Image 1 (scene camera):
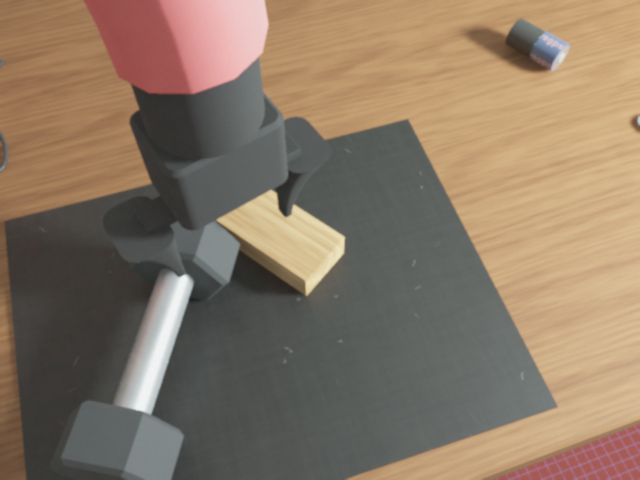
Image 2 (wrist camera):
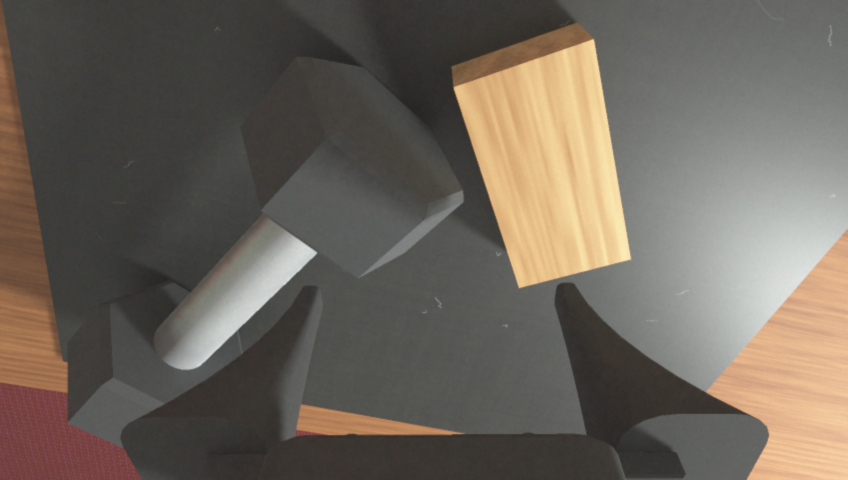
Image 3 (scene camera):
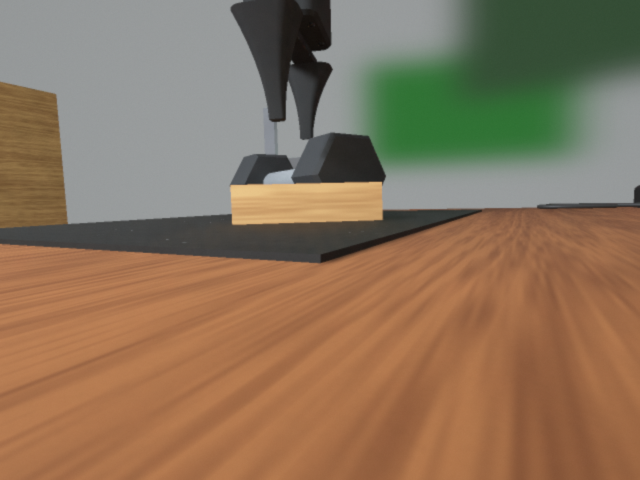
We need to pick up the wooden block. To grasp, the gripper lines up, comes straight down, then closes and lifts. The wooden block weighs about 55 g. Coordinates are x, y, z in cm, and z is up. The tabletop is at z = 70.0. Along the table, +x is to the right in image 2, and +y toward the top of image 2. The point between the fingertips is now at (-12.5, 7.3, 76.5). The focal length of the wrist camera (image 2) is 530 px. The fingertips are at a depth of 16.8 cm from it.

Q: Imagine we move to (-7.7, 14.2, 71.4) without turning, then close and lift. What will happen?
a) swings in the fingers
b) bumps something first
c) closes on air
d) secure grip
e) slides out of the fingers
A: e
